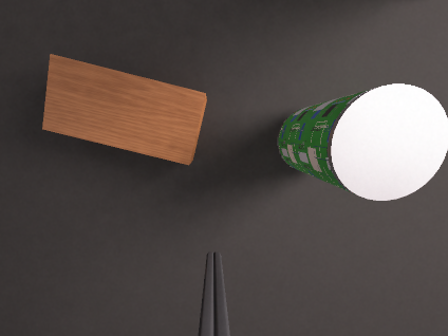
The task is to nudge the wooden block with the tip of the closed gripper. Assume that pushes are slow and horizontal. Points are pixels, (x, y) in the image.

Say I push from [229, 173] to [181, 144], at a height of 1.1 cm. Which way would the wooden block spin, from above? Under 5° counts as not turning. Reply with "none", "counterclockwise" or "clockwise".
none

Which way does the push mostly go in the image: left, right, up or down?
left
